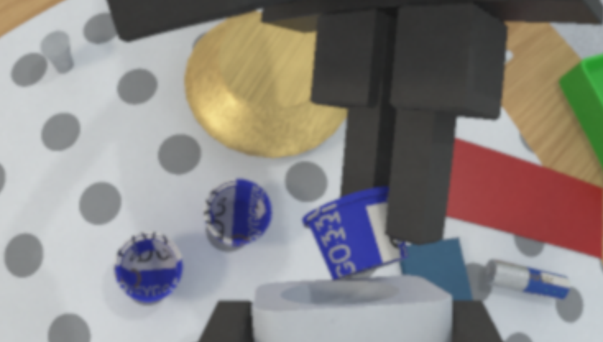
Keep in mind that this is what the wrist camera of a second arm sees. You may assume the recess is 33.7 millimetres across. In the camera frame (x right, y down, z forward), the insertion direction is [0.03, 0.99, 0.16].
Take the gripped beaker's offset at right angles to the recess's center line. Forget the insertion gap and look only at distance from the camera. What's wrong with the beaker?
Too far from the camera.
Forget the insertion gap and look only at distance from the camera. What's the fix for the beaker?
Move it toward the camera.
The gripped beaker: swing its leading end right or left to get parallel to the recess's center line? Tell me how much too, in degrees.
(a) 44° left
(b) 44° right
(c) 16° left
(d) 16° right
c
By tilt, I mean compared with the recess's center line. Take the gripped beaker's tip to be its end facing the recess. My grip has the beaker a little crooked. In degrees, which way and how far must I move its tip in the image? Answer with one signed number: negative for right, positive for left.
16°
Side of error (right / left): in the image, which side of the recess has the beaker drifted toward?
Right
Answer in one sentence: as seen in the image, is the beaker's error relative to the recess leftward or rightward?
Its error is rightward.
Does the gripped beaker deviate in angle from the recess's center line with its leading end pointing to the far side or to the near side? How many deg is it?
13° to the near side
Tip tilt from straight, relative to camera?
13° toward the camera.
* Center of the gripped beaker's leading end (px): [370, 268]
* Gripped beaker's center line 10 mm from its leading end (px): [360, 237]
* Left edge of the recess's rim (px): [280, 293]
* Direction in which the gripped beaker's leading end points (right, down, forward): [0.30, 0.95, -0.06]
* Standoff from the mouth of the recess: 4.4 mm
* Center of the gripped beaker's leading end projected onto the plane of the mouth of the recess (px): [371, 283]
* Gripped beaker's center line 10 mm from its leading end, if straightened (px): [369, 235]
